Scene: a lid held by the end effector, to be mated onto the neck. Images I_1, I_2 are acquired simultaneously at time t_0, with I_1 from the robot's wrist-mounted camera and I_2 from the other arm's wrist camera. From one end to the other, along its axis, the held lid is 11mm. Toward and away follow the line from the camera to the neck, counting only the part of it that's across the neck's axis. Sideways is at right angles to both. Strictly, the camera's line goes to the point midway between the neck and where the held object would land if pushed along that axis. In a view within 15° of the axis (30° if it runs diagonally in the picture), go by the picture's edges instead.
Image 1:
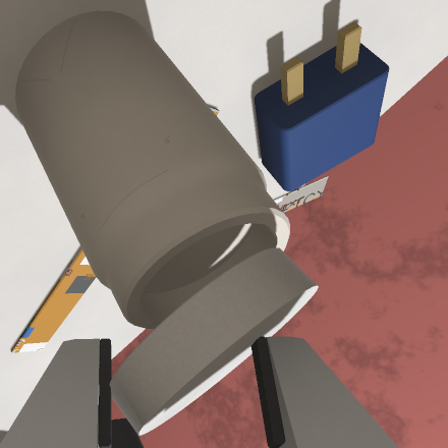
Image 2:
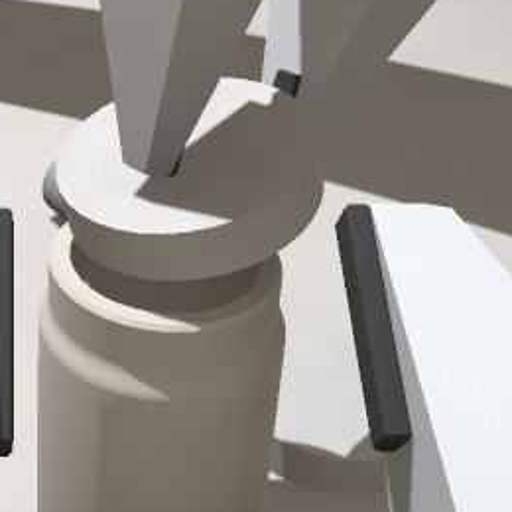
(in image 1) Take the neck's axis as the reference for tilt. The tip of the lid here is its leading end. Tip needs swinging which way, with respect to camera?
Away from the camera.
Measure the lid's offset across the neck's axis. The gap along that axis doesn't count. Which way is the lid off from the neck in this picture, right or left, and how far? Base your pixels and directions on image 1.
Left, 8.2 mm
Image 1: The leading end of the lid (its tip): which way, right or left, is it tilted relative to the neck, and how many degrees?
Left, 10°
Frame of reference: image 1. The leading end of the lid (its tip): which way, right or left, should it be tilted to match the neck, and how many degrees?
Right, 10°
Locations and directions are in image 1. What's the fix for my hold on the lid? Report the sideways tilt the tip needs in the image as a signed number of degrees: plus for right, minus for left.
10°
